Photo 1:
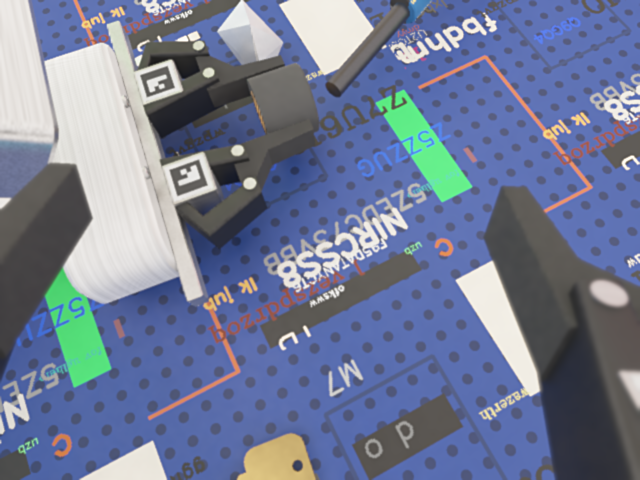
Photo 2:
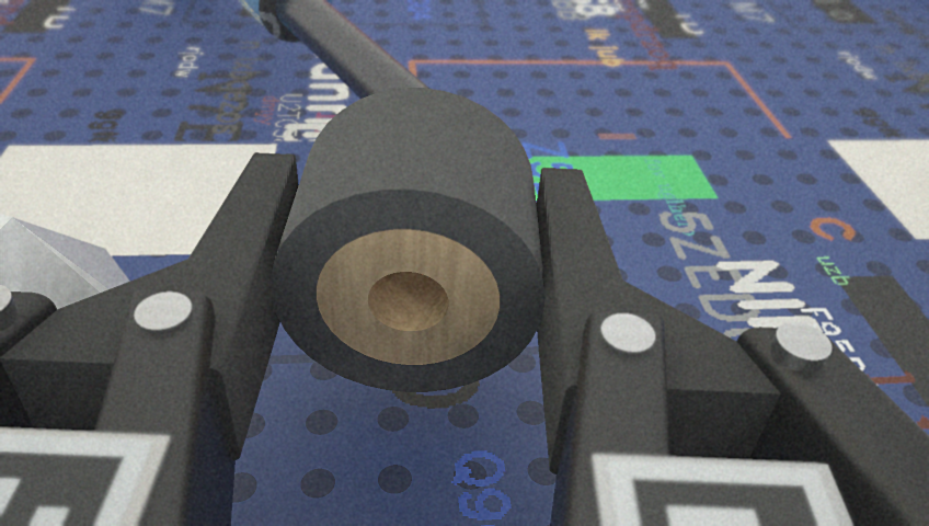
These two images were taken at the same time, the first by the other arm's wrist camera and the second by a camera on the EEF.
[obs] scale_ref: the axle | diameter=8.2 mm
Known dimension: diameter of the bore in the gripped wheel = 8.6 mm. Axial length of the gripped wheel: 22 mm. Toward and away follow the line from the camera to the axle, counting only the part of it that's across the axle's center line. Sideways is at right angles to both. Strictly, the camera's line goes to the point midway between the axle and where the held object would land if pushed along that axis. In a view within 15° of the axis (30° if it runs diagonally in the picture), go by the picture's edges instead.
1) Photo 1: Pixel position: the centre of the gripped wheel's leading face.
[307, 97]
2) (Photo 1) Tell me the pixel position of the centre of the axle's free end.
[333, 89]
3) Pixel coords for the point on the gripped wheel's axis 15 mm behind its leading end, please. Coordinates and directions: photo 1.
[274, 109]
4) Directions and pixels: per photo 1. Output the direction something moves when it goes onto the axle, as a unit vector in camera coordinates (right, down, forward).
[0.60, -0.76, 0.25]
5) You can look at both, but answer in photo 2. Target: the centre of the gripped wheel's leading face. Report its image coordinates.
[420, 188]
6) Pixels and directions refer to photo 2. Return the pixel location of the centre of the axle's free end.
[438, 134]
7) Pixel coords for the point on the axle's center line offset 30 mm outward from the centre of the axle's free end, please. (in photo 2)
[572, 255]
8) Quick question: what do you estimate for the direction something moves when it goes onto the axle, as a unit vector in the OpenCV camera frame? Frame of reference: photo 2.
[-0.52, -0.56, 0.64]
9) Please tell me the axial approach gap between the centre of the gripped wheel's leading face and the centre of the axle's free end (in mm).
8.0
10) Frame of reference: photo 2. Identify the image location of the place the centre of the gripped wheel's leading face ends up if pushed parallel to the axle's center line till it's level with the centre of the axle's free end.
[391, 158]
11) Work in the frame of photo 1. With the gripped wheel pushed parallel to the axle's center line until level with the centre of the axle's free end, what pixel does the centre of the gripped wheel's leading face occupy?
[319, 84]
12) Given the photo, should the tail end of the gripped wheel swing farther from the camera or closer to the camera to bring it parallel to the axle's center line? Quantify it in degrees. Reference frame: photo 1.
16° closer
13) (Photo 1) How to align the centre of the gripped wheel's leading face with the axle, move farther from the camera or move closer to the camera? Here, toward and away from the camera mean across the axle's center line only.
closer
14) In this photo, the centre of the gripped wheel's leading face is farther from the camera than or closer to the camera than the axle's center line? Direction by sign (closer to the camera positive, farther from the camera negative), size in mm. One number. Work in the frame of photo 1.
-4.8
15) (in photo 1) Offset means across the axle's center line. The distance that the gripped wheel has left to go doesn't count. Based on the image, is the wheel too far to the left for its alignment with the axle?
Yes
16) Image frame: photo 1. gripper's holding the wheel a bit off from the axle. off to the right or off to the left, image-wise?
to the left
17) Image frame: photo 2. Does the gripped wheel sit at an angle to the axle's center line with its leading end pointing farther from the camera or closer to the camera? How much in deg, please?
21° farther
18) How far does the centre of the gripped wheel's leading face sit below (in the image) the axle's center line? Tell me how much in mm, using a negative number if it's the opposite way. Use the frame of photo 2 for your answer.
6.8
